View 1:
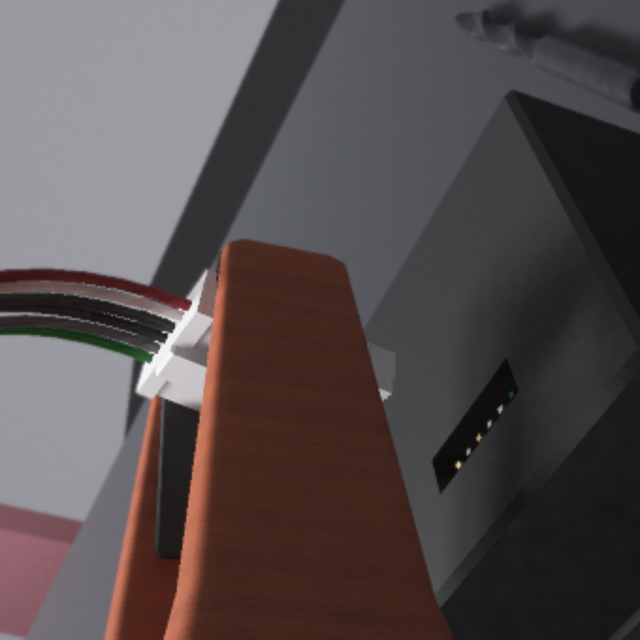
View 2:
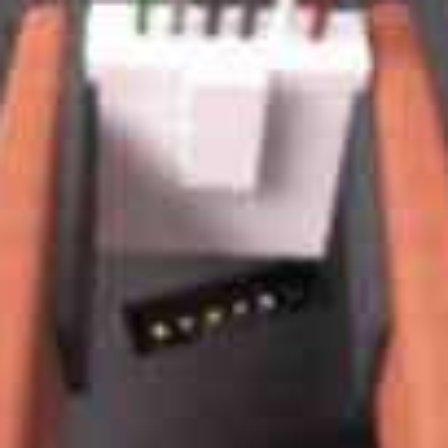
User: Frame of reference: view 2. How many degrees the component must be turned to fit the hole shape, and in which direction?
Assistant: 17° counterclockwise

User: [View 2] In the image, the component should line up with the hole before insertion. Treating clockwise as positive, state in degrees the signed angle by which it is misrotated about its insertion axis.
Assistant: +17°

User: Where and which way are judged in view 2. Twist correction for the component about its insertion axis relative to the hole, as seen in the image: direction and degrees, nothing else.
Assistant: counterclockwise 17°

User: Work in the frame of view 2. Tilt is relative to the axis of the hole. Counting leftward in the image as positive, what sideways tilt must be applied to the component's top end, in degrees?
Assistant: 2°

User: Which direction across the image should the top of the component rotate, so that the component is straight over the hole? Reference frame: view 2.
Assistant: Left

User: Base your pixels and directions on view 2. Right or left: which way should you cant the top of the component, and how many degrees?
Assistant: Left, 2 degrees

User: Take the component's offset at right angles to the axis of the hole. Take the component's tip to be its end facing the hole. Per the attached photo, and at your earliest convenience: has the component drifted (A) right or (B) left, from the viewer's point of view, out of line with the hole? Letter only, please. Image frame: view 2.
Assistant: B

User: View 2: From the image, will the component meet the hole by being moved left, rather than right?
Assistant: No

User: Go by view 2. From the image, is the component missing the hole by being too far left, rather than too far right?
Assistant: Yes

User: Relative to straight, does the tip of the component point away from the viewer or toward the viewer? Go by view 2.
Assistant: toward

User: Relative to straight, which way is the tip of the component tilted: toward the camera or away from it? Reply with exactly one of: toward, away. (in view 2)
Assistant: toward

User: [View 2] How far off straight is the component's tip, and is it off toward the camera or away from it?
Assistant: 7°, toward the camera
